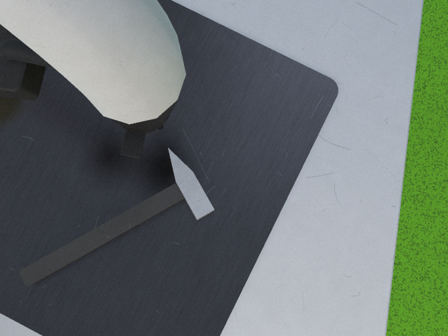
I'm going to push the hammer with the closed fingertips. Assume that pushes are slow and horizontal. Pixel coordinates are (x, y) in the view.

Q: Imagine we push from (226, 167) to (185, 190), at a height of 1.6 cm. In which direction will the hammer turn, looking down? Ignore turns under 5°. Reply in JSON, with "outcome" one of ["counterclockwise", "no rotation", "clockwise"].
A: {"outcome": "no rotation"}
